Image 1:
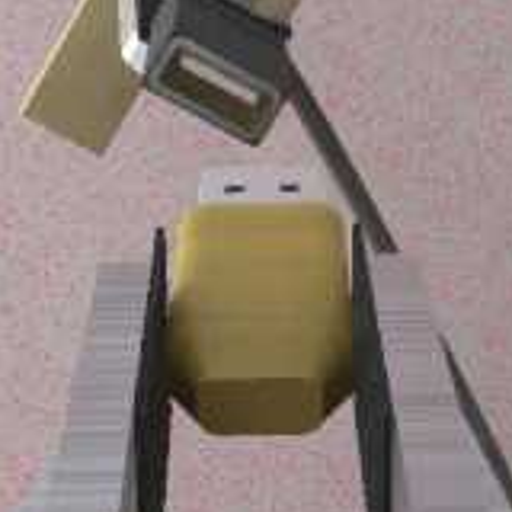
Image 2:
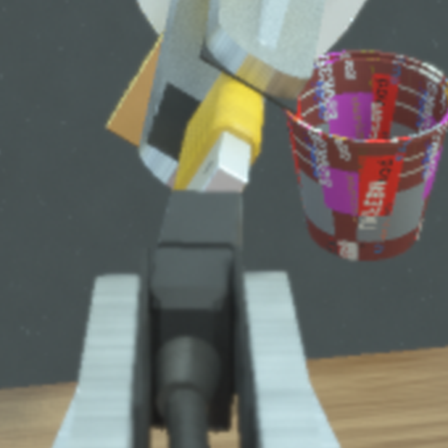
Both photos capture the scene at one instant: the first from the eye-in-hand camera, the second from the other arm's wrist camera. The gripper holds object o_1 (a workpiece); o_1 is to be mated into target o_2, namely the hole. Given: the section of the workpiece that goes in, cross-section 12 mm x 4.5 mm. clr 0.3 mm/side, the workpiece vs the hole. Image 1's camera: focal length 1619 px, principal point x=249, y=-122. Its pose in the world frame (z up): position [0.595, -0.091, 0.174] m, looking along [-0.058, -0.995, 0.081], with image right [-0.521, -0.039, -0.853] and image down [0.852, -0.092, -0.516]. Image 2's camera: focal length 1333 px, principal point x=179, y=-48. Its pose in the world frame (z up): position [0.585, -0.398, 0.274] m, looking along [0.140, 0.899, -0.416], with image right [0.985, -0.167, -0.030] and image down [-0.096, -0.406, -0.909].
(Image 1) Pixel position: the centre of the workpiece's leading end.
x=263, y=186
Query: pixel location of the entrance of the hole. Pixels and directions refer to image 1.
x=215, y=89
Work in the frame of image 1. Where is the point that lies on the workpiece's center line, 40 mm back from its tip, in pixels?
x=260, y=398
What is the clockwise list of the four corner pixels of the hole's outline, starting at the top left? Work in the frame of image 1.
x=178, y=44, x=274, y=96, x=252, y=133, x=156, y=81
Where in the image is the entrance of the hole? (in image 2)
x=207, y=254
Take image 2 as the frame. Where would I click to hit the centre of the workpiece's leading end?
x=210, y=208
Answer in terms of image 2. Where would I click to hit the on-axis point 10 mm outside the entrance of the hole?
x=213, y=216
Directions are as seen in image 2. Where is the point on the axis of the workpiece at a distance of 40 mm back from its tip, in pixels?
x=226, y=100
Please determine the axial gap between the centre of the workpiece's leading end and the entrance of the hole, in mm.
23.9 mm
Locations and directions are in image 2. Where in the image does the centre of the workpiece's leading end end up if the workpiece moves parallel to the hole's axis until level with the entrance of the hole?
x=194, y=296
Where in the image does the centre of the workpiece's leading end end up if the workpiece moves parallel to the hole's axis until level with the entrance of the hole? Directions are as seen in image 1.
x=261, y=100
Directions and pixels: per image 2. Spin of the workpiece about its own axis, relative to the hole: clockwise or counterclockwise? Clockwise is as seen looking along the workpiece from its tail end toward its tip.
counterclockwise
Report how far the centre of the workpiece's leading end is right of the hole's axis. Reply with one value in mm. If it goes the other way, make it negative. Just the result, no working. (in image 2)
-0.6
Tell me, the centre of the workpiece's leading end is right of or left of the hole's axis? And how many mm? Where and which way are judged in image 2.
left, 0.6 mm
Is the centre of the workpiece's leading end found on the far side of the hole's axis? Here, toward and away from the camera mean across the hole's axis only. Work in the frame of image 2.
yes
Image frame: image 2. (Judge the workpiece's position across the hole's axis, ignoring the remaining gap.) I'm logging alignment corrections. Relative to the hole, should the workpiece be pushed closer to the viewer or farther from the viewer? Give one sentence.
It should be pushed closer to the viewer.
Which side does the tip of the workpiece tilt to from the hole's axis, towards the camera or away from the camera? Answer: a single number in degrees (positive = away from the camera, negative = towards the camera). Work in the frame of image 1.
1
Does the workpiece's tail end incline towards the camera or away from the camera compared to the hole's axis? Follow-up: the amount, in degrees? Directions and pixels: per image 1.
towards, 1°
